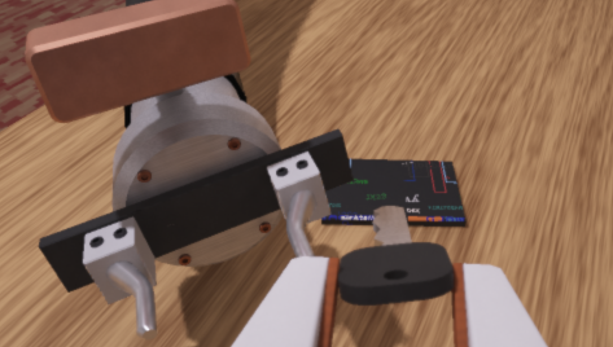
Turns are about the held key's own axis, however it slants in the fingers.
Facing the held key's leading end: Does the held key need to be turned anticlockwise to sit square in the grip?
yes
